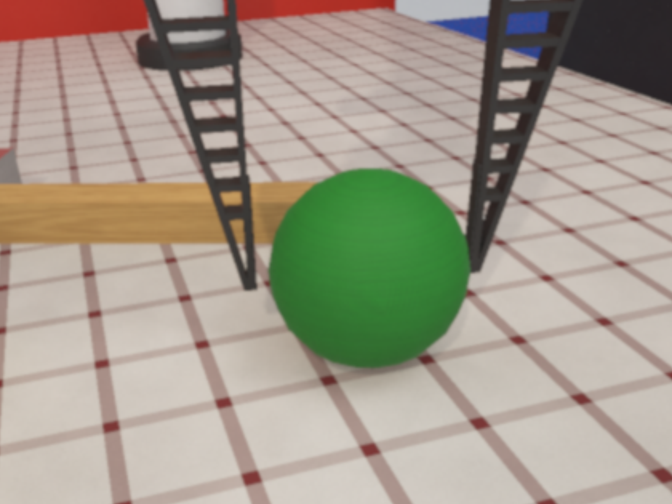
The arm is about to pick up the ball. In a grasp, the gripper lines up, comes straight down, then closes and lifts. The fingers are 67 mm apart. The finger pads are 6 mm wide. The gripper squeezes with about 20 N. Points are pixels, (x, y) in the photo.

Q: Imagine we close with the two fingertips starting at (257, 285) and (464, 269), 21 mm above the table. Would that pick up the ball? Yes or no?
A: Yes
